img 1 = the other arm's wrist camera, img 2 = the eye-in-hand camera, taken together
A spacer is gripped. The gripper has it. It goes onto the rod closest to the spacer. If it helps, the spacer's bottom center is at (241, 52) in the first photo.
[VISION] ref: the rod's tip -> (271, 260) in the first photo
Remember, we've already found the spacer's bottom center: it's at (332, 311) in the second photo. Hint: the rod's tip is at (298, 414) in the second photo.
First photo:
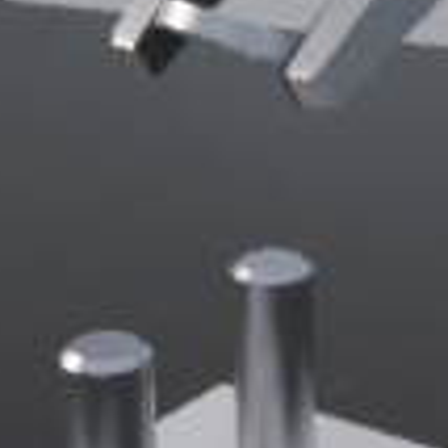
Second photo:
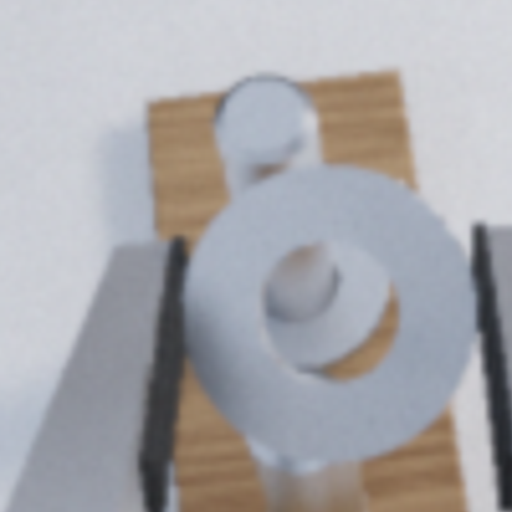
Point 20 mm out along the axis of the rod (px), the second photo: (285, 356)

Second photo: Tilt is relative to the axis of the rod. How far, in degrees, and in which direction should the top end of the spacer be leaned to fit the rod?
8.2° to the right

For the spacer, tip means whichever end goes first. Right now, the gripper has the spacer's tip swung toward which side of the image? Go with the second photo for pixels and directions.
Right

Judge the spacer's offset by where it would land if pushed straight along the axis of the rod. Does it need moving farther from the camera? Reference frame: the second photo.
Yes.

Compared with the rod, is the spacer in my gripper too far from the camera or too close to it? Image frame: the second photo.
It's too close to the camera.
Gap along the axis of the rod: 34.3 mm

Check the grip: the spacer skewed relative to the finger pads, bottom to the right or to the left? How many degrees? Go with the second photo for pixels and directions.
Can't tell exactly from this view: probably between 1.0° left and 29.0° right. I'd look again from closer, or from another side.
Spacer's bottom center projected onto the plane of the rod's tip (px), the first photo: (247, 252)

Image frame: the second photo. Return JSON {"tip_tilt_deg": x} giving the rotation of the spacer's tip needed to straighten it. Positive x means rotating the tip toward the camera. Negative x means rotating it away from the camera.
{"tip_tilt_deg": 23.5}
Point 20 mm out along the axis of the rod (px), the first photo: (268, 144)
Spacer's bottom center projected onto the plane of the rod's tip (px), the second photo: (347, 418)

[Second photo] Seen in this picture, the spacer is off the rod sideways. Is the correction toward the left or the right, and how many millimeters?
Toward the left, 5.7 mm

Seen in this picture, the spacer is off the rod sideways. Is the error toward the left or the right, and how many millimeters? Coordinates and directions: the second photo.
Toward the right, 5.7 mm

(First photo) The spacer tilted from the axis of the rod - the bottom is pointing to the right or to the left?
Left

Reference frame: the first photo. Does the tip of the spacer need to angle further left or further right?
Further right
